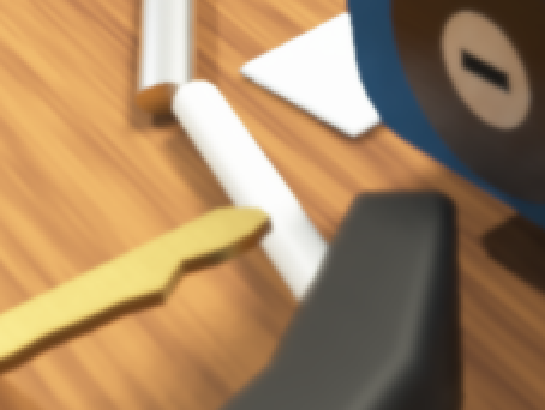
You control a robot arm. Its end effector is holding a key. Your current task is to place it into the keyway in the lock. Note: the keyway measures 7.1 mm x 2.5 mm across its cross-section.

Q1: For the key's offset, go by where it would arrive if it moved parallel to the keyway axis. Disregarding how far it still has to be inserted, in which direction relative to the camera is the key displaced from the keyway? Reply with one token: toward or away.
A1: away
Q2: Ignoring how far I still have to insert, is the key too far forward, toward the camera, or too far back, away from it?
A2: It's too far back.
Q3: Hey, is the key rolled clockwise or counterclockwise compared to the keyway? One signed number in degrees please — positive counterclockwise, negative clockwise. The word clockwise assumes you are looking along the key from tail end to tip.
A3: 1
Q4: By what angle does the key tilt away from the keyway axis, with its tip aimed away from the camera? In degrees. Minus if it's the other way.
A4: 1
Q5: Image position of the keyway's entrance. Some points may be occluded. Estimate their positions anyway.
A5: [485, 70]
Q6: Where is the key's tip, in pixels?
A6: [267, 217]
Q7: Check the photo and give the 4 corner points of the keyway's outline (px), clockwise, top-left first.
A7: [460, 47], [509, 73], [510, 95], [462, 68]
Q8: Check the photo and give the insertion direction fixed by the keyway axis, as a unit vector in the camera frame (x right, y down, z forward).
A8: [0.70, -0.45, 0.55]
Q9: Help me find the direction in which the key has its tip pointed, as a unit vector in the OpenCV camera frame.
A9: [0.71, -0.42, 0.57]
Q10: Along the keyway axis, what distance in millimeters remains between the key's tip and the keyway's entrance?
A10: 25 mm
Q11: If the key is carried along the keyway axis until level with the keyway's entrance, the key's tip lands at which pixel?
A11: [467, 106]
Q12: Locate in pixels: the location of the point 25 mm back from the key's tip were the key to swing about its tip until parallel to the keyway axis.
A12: [19, 355]
